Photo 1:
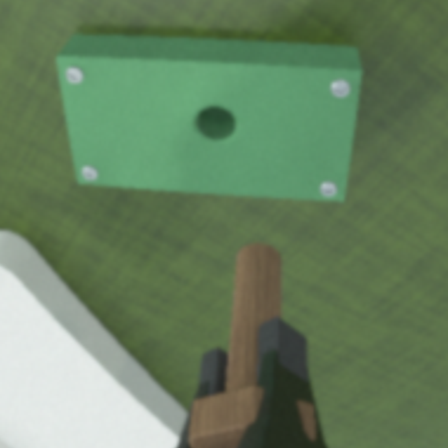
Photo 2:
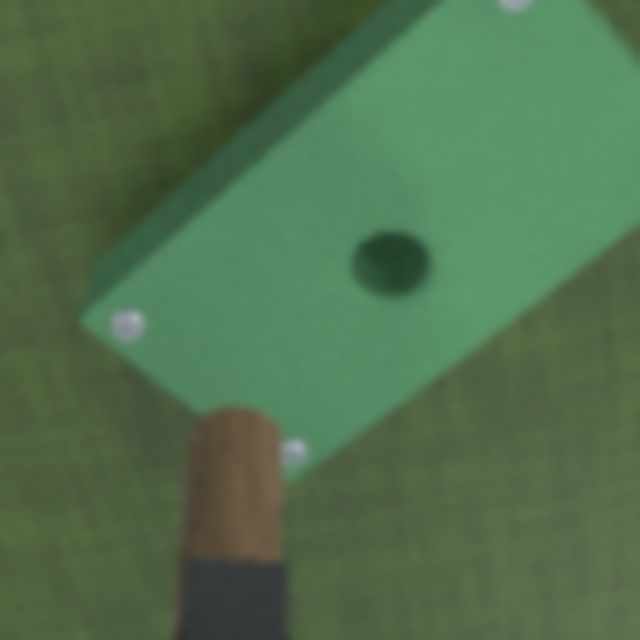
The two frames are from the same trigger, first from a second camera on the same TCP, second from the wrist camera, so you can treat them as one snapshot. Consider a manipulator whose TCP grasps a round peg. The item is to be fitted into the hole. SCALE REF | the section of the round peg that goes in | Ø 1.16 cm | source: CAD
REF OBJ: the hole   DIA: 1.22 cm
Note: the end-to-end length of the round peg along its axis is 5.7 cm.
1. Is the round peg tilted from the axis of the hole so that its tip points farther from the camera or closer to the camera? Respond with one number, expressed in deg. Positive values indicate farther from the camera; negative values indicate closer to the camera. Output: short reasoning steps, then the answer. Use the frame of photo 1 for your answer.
If it were straight, the round peg would be seen about 46° from end-on
It's seen about 44° from end-on
Its tail end leans 46 - 44 = 2° closer to the camera, so its tip points farther from the camera
Answer: 2
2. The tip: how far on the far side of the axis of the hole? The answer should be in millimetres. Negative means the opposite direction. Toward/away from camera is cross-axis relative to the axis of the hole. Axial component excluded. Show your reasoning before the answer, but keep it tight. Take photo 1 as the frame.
Photo 1: tip at (258, 259), hole at (215, 125)
Photo 2: tip at (235, 439), hole at (389, 268)
Let g be the gap along the axis, d the offset away from photo 1's camera, and s the offset to the right in photo 1
s ≈ 17.3 mm
In photo 1 it looks 31.5 mm out along the axis: 0.56 g + 0.83 d - 0.07 s = 31.5
In photo 2 it looks 18.6 mm out along the axis: 0.55 g - 0.73 d + 0.41 s = 18.6
Solving: g = 38.6 mm, d = 13.3 mm
Answer: 13.3
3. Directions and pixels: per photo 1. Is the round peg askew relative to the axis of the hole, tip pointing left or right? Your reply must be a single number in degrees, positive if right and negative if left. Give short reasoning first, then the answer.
Tip at (258, 259)
30 mm back along its center line: (255, 351)
If it were straight, that would be at (250, 354)
The difference has a component of 4.2 px right
At about 4.49 px/mm, that's 4.2 / 4.49 = 0.9 mm
Its tail end leans asin(0.9 / 30) = 2° that way, so its tip points left
Answer: -2
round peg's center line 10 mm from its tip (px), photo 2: (232, 498)
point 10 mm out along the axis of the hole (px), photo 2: (395, 306)
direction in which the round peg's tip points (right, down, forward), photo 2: [0.03, -0.51, 0.86]
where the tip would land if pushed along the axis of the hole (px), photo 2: (243, 269)
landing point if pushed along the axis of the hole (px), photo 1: (266, 169)
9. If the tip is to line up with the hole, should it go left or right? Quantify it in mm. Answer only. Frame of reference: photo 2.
21.9 mm right
